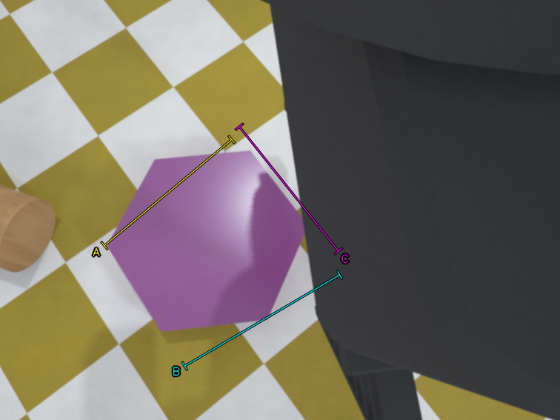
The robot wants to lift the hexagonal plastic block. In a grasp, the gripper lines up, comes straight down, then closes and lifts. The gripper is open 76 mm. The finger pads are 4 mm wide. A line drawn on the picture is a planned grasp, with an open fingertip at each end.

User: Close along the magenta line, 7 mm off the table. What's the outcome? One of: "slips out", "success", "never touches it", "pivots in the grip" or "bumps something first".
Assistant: never touches it
